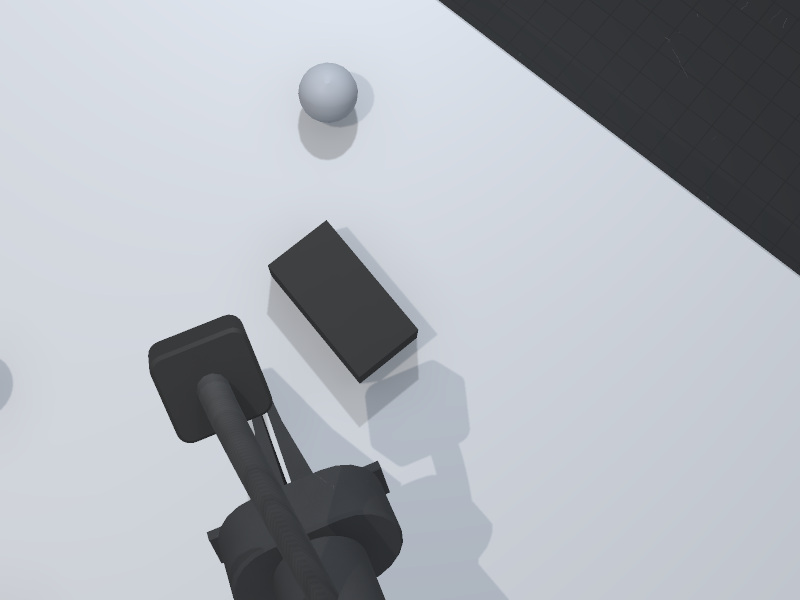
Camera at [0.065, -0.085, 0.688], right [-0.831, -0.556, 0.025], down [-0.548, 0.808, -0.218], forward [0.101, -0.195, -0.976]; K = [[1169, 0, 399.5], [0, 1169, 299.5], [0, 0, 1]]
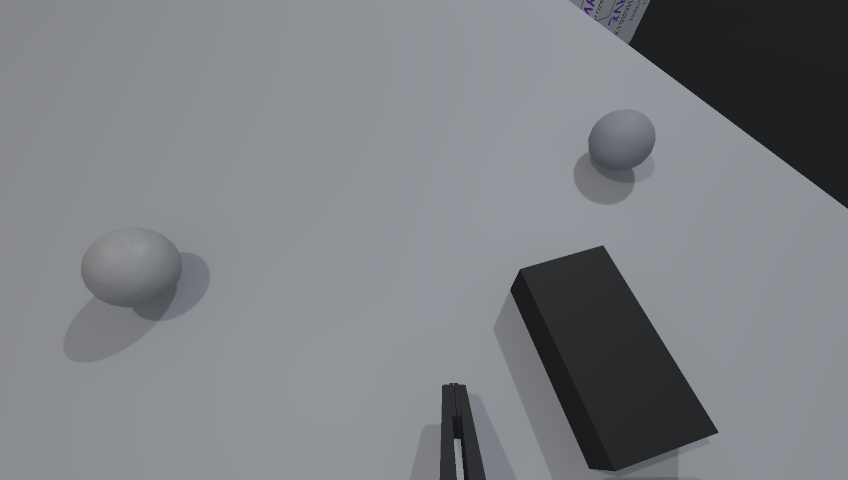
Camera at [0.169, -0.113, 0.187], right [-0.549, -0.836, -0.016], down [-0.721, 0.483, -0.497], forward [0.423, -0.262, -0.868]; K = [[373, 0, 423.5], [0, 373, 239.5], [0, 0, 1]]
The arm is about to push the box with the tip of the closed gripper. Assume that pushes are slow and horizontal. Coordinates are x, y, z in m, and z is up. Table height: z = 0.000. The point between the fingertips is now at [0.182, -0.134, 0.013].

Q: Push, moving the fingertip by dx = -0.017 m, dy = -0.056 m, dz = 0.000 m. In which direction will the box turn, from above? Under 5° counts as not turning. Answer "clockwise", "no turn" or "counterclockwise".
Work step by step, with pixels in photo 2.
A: The push goes from [453, 393] to [576, 354].
In photo 2, it goes mostly right.
The center of mass is at [596, 349].
The push's line passes through the center of mass.
Pushing right, through the center of mass, slides it with almost no turn.
Answer: no turn

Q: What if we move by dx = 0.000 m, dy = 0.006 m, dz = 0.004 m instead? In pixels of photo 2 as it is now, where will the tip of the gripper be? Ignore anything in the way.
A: [443, 400]

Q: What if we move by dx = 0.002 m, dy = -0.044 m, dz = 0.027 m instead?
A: [542, 316]

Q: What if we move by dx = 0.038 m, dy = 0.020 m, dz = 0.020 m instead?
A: [363, 332]
